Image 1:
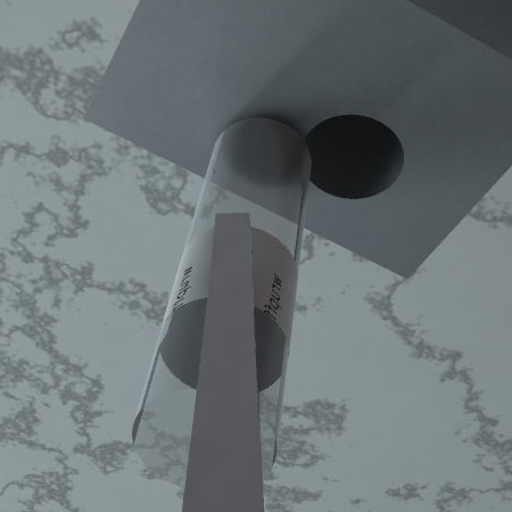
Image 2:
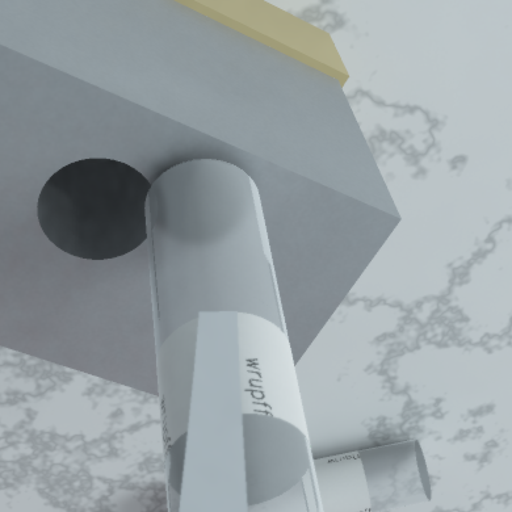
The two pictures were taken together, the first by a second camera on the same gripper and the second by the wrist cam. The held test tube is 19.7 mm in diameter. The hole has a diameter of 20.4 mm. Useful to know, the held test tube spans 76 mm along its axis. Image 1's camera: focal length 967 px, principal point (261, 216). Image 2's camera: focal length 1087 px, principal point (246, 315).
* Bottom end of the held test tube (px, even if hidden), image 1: (262, 159)
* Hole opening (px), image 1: (351, 158)
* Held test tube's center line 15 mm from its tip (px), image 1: (253, 199)
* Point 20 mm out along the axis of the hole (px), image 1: (346, 222)
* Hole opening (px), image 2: (98, 210)
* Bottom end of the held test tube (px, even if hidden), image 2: (202, 202)
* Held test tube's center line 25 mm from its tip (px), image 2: (215, 301)
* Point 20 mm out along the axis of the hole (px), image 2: (101, 279)
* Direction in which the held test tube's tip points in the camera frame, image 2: [-0.11, -0.69, 0.72]
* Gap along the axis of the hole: 1.0 mm
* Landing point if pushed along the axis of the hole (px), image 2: (201, 199)
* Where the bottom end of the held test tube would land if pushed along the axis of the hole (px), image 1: (262, 156)

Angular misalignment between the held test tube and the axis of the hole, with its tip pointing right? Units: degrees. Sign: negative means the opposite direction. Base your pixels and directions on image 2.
1

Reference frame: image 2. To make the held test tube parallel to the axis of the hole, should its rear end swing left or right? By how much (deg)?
Right, 1°

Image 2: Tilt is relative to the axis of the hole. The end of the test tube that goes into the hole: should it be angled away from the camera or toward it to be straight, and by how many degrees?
Away from the camera, 5°

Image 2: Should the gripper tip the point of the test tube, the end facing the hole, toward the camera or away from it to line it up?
Away from it
